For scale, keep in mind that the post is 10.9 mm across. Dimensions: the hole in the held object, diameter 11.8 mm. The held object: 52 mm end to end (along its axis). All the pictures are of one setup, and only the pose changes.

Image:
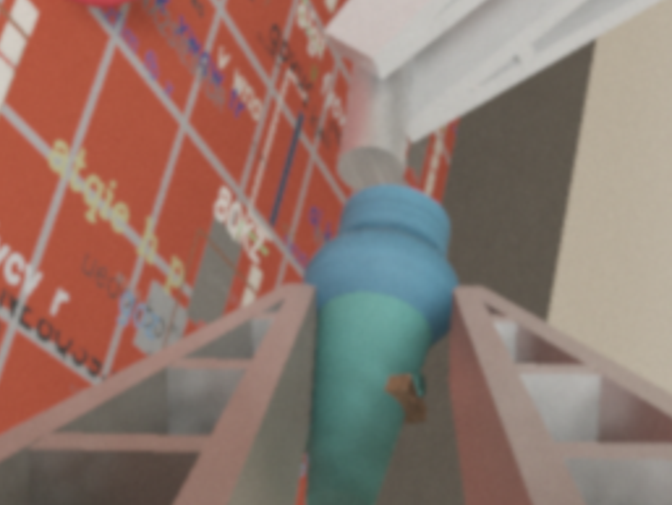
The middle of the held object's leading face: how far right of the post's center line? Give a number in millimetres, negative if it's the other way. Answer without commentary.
+5.0
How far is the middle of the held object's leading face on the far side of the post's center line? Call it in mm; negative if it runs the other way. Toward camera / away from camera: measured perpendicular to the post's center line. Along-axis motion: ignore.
-0.5
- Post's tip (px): (370, 169)
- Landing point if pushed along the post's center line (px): (400, 171)
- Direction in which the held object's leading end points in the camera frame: [0.16, -0.77, 0.62]
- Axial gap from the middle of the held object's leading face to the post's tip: 11.4 mm

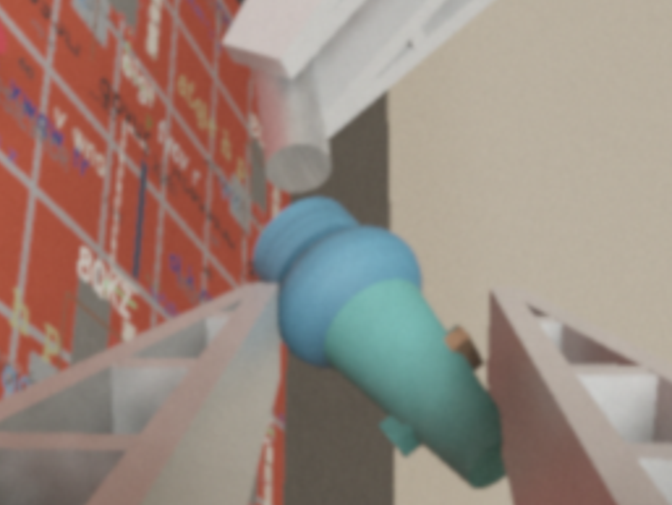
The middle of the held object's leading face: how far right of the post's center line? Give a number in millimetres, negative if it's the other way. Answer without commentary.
-1.2
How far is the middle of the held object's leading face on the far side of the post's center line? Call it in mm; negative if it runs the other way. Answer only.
+2.2
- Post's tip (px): (298, 168)
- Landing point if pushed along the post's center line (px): (292, 178)
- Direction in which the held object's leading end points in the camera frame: [-0.52, -0.60, 0.61]
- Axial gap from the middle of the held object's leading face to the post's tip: 14.8 mm

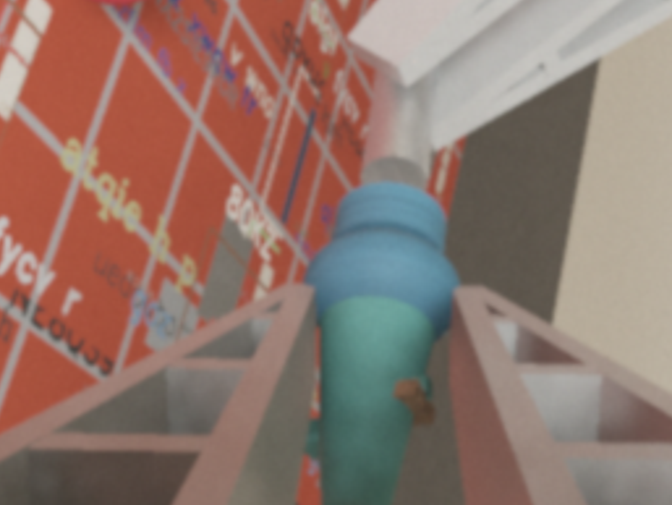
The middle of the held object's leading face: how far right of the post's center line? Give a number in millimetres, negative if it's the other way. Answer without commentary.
+0.2
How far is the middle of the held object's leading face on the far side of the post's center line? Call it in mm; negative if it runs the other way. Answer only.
-0.1
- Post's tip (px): (394, 179)
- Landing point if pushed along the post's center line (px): (395, 179)
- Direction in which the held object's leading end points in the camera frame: [0.11, -0.81, 0.58]
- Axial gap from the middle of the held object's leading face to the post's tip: 8.6 mm

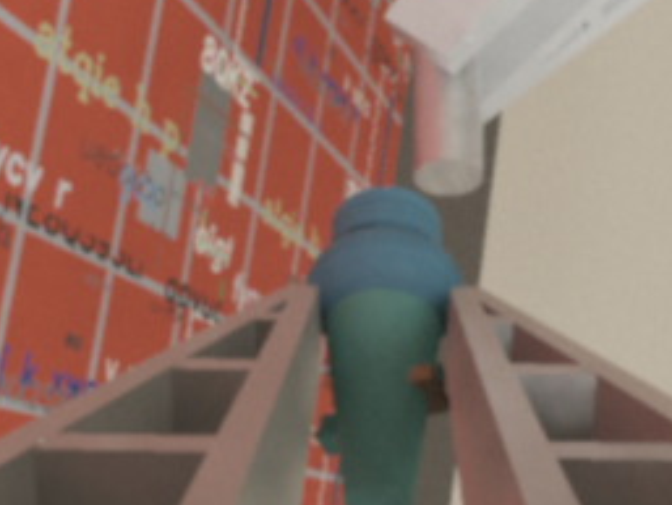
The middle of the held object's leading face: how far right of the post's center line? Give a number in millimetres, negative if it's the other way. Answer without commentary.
-9.9
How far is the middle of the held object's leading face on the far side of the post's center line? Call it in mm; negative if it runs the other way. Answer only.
+4.6
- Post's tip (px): (448, 177)
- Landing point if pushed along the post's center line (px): (386, 192)
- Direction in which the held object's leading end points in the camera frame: [0.03, -0.74, 0.67]
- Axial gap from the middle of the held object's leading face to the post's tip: 6.3 mm

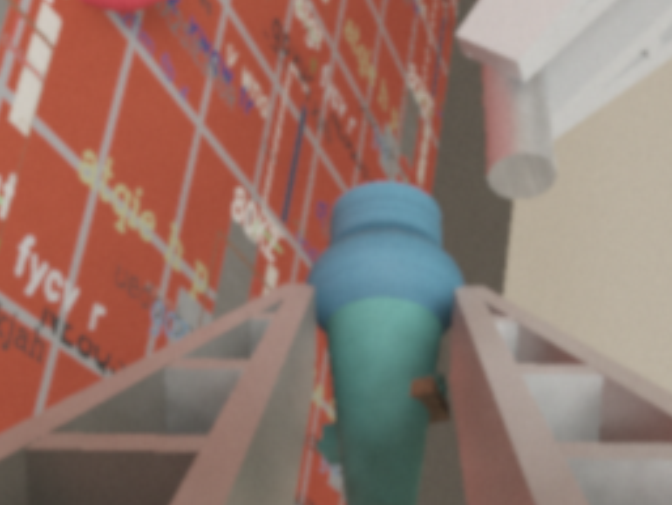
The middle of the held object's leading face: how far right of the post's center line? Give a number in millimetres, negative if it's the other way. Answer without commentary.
-21.9
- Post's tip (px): (522, 176)
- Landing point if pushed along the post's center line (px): (386, 182)
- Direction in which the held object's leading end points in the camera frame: [0.02, -0.81, 0.58]
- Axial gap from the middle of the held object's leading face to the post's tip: 7.7 mm

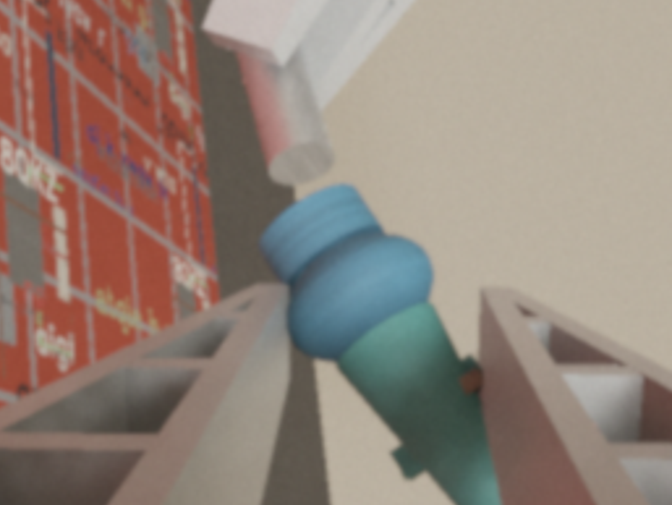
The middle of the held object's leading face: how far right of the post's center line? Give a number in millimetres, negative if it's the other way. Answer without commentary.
-1.6
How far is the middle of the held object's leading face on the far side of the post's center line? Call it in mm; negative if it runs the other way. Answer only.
-4.9
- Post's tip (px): (302, 164)
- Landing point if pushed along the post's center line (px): (287, 149)
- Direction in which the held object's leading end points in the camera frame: [-0.53, -0.81, 0.24]
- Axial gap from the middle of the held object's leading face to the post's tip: 13.4 mm

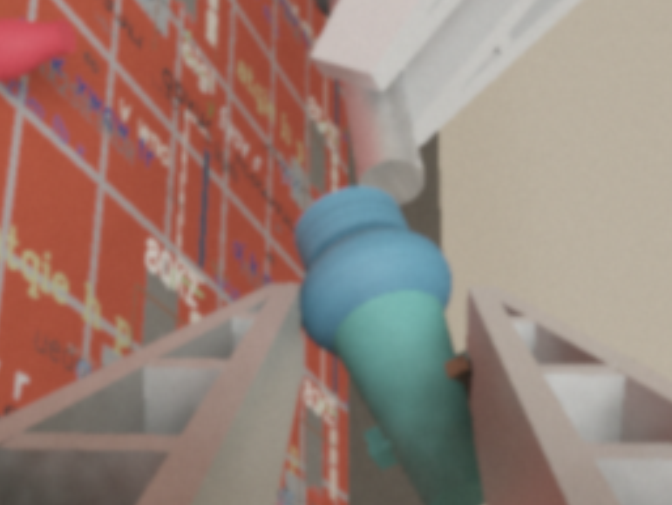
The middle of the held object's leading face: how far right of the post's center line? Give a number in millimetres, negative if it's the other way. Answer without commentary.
-8.3
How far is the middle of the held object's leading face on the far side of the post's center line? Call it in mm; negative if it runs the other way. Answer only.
-2.0
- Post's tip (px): (391, 183)
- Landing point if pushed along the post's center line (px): (340, 183)
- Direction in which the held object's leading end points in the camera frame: [-0.29, -0.75, 0.60]
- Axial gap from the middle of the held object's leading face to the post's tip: 9.4 mm

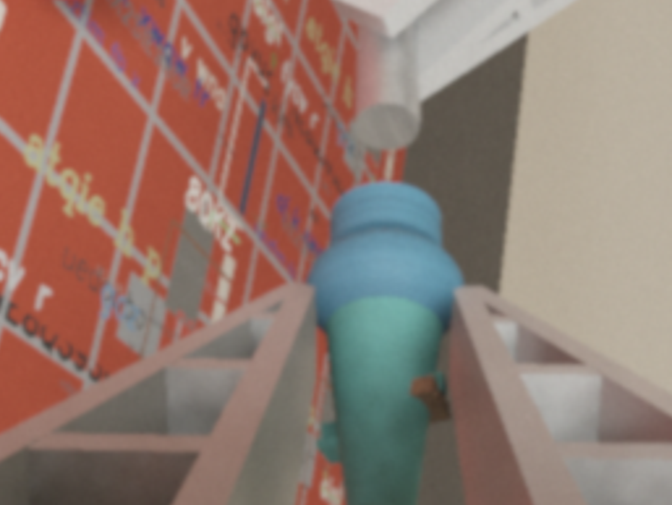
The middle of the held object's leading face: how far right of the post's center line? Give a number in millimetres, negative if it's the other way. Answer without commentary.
0.0
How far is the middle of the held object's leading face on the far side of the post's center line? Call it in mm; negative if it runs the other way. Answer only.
0.0
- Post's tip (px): (386, 126)
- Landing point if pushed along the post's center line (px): (386, 126)
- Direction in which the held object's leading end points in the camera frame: [0.02, -0.81, 0.59]
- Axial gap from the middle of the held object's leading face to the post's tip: 20.6 mm
